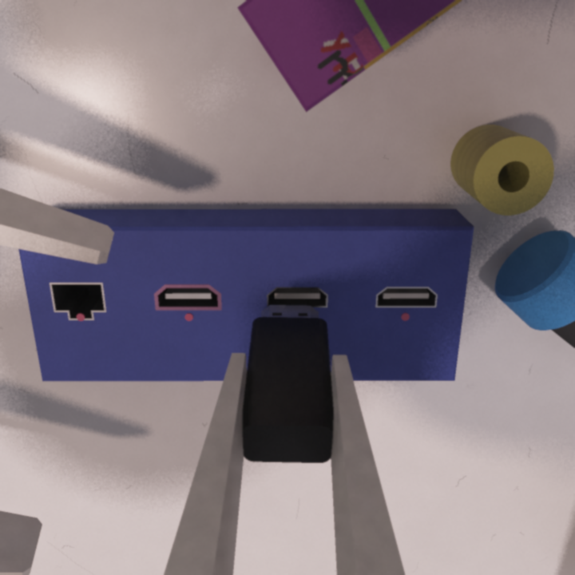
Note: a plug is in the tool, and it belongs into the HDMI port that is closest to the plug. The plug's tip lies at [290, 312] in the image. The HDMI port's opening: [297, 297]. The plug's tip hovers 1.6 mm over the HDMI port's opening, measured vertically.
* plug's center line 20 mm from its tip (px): [289, 363]
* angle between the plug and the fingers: 0°
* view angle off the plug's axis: 33°
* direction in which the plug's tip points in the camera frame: [0.01, -0.51, 0.86]
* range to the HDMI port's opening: 14.6 cm
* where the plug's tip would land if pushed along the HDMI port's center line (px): [289, 309]
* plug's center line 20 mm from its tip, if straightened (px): [290, 351]

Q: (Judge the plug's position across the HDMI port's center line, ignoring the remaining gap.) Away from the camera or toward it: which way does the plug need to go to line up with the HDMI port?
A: toward

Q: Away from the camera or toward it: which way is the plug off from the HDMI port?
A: away

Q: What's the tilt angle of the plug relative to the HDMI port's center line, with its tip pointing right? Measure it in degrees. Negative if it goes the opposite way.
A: 1

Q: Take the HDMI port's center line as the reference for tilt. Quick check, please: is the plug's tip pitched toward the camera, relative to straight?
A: Yes

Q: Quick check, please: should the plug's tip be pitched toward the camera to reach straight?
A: No
